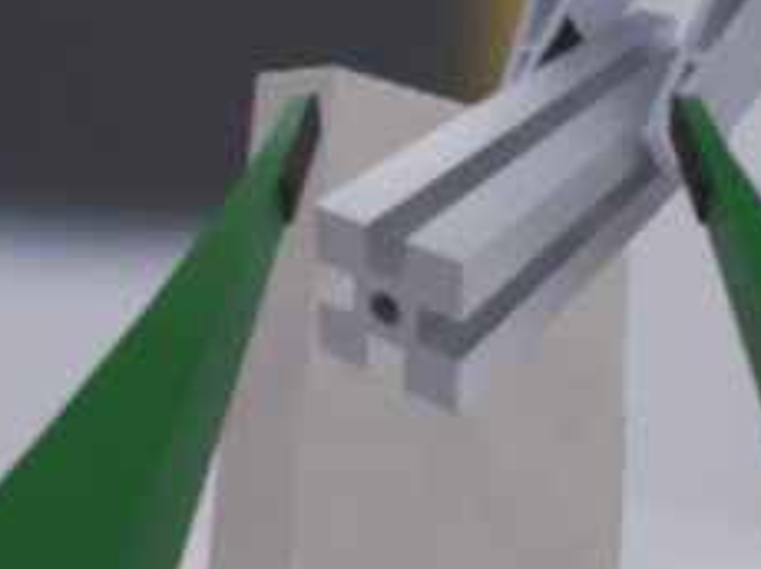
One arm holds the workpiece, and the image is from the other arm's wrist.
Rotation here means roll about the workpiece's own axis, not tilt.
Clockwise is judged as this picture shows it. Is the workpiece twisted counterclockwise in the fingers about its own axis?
no
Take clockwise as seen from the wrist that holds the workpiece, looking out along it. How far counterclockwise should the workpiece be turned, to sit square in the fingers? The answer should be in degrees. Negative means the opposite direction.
-13
